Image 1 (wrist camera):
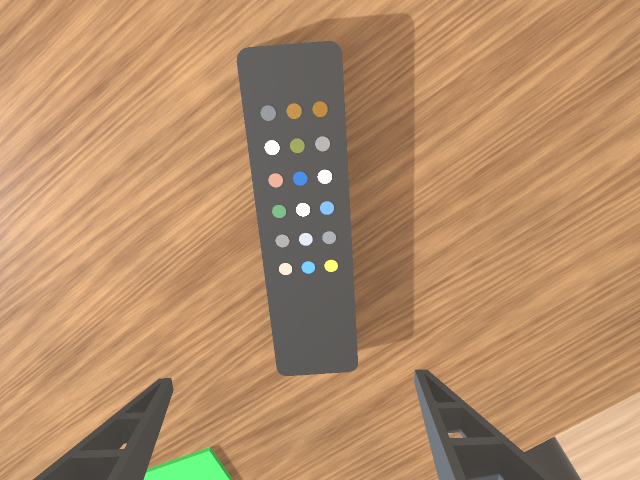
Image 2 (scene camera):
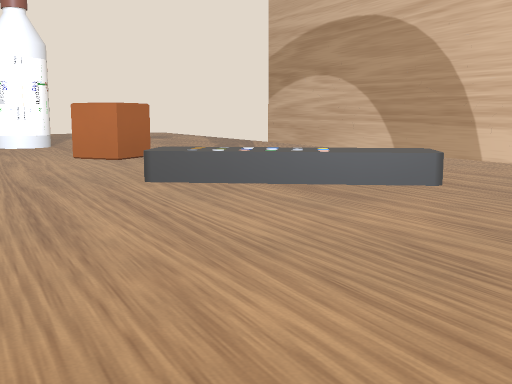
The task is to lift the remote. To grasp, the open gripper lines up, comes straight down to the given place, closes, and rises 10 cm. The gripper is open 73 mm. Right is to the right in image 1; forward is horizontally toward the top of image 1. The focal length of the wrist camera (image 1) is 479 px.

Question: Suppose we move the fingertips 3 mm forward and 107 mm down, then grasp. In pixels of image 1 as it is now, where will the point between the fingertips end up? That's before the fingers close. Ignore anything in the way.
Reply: (301, 238)

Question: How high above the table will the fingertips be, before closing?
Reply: 22 mm

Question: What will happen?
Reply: The fingers miss it, and close on air.
